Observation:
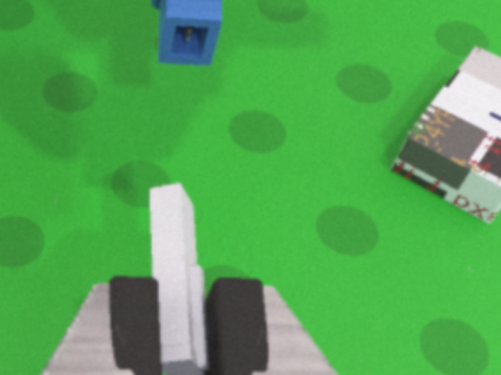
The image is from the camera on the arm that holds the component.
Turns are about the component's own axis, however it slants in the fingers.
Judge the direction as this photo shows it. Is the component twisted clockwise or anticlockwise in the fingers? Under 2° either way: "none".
anticlockwise

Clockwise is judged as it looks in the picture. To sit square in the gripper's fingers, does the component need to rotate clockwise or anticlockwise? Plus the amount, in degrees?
clockwise, 23°
